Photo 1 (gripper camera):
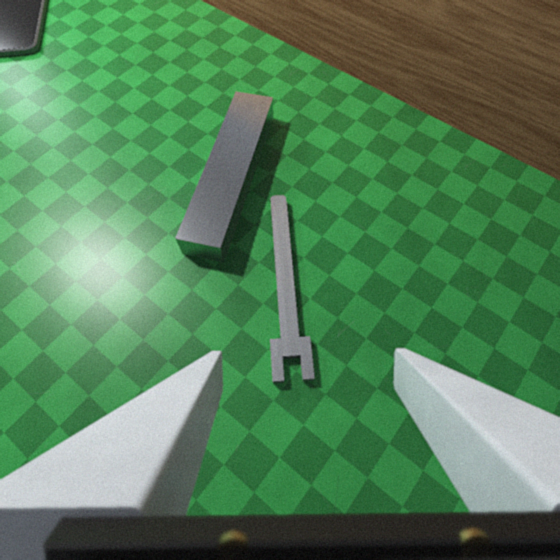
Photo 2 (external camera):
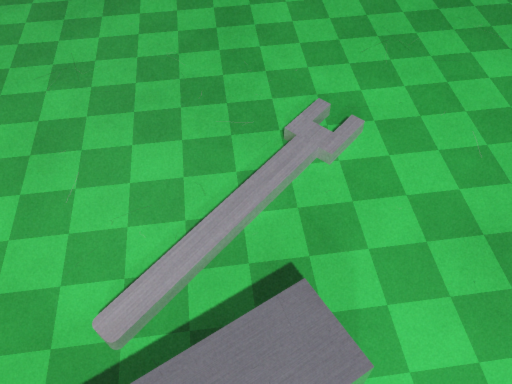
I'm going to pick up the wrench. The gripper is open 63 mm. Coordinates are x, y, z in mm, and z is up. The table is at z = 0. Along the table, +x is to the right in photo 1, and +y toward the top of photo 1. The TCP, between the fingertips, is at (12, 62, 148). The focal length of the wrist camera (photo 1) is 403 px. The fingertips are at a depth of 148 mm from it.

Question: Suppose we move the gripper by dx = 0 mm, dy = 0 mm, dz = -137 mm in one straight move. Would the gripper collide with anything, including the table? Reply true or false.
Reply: false

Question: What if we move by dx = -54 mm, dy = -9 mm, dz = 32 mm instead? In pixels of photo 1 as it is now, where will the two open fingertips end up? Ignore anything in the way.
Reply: (20, 373) and (239, 370)

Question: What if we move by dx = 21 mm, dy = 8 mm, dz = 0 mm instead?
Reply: (279, 348) and (447, 346)

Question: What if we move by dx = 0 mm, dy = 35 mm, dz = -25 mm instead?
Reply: (234, 307) and (371, 305)

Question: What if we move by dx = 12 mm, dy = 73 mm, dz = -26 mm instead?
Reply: (262, 236) and (387, 235)

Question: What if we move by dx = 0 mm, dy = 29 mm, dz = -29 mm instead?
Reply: (235, 321) and (370, 319)
